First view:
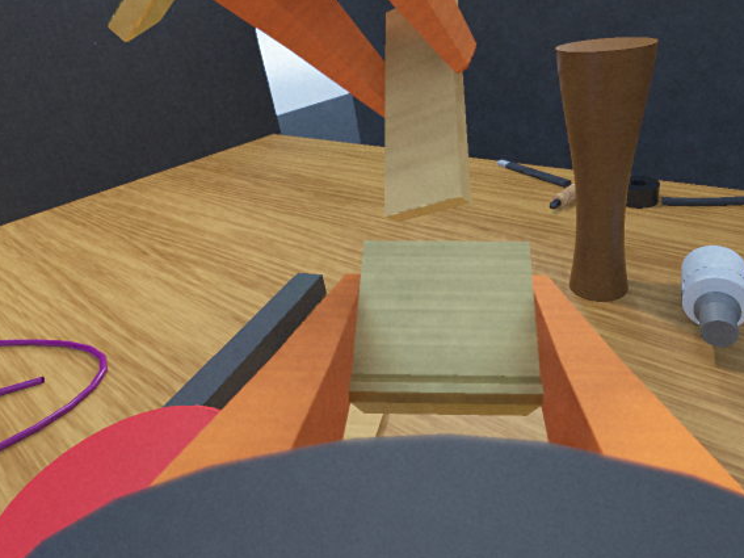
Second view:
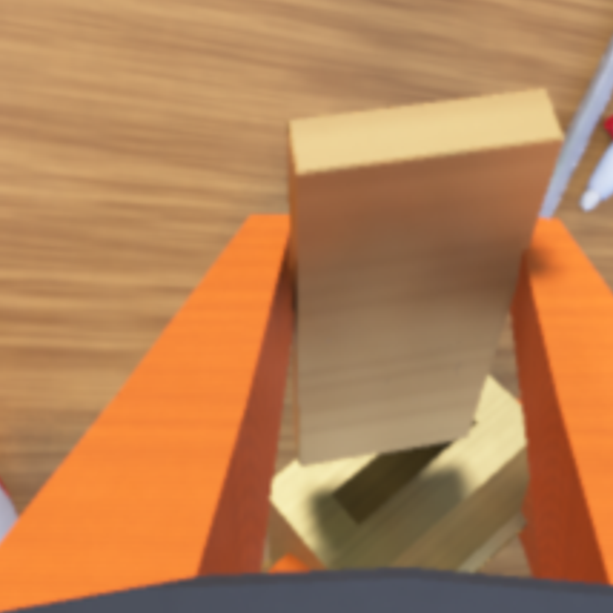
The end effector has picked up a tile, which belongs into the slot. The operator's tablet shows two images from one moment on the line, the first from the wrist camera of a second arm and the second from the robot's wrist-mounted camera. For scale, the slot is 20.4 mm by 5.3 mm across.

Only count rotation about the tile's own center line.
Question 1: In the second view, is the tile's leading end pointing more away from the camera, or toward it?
Away

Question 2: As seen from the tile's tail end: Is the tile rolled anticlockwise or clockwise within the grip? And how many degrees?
Anticlockwise, 12 degrees

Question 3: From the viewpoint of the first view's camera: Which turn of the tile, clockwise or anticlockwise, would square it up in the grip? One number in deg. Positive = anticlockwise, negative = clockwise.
12

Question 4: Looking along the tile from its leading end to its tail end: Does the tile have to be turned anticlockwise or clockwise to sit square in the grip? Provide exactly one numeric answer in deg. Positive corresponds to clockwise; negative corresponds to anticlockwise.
-12

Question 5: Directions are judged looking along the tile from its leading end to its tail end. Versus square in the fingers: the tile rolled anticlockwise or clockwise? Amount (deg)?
Clockwise, 12 degrees
